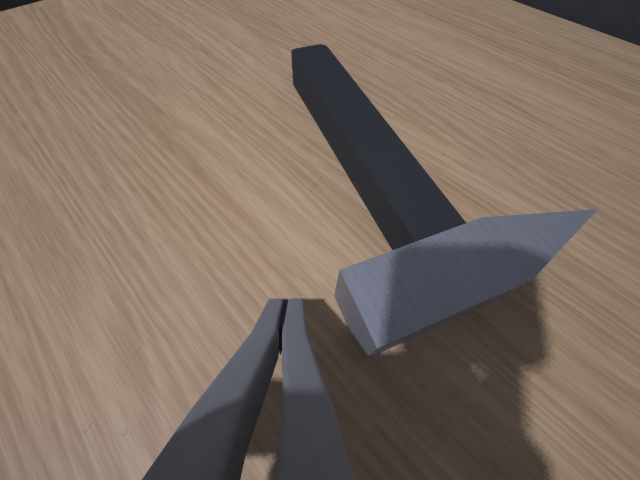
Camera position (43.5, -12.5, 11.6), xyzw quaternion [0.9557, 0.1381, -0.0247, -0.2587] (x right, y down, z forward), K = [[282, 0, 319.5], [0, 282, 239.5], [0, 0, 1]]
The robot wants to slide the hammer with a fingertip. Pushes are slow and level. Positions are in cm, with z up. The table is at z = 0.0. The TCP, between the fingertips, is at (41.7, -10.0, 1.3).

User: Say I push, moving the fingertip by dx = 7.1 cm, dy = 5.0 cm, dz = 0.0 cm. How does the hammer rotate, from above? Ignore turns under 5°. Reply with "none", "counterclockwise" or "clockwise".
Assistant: none

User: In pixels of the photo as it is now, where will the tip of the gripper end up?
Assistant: (482, 247)

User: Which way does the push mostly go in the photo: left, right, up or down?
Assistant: right

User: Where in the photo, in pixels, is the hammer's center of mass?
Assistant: (439, 260)

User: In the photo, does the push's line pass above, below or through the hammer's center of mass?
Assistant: Through it

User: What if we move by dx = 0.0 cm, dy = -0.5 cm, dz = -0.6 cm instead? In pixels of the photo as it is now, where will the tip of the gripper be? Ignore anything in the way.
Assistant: (282, 330)
